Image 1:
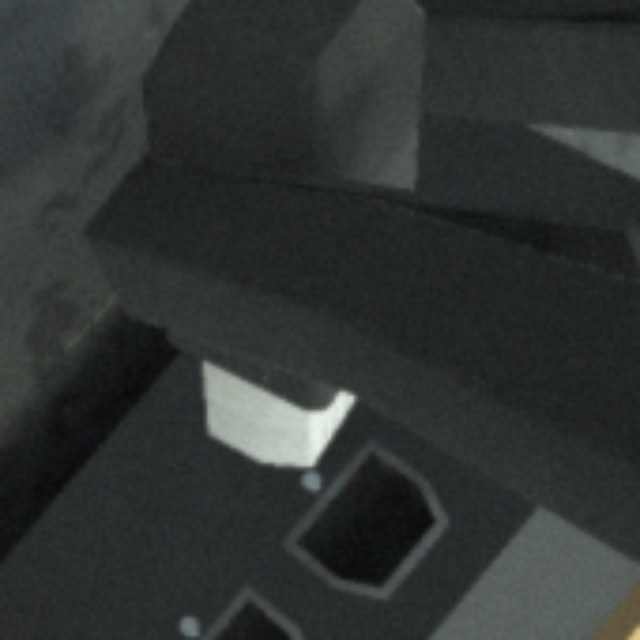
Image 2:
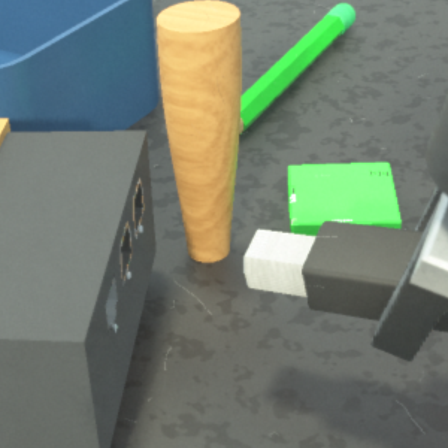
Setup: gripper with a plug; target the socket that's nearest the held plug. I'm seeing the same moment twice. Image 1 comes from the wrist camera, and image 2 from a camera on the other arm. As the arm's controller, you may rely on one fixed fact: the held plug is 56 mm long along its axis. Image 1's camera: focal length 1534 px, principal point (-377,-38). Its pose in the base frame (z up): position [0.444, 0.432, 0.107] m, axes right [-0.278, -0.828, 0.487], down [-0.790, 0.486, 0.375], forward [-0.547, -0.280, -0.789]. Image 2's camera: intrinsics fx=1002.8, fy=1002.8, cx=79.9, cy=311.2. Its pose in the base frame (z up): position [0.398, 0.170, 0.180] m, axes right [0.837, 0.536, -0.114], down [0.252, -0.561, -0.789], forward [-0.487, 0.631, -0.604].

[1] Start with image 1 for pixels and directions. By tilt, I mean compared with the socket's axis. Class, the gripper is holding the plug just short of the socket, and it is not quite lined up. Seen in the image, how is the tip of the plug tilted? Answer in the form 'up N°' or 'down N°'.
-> down 7°
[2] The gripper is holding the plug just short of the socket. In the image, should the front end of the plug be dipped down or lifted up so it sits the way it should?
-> up
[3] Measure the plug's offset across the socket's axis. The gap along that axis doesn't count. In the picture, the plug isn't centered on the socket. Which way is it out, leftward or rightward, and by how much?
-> Rightward, 0.6 mm
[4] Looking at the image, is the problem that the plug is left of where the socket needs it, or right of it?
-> It's right of it.
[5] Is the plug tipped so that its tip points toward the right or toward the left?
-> Its tip points toward the left.
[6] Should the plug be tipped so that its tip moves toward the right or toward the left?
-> Its tip should move toward the right.
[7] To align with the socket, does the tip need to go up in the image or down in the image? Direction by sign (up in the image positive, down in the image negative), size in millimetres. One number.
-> -0.6
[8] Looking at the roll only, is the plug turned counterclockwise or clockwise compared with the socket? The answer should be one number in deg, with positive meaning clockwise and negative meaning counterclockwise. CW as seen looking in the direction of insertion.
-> -13
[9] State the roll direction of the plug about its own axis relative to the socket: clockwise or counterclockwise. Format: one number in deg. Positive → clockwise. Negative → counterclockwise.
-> -13
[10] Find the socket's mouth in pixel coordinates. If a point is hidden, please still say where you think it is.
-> (370,525)
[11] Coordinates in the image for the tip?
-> (287,408)
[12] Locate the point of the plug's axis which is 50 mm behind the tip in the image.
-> (281,50)
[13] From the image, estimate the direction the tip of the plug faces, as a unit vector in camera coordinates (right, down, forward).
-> [0.28, 0.73, 0.62]
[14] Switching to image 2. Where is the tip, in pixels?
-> (253,255)
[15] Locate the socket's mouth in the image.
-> (125,251)
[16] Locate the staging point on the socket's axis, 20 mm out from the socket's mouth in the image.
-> (204,252)
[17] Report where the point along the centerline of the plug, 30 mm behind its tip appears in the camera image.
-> (374,273)
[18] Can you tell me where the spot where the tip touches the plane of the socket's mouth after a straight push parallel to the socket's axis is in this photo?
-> (125,253)
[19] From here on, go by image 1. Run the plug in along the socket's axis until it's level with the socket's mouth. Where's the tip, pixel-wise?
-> (374,519)
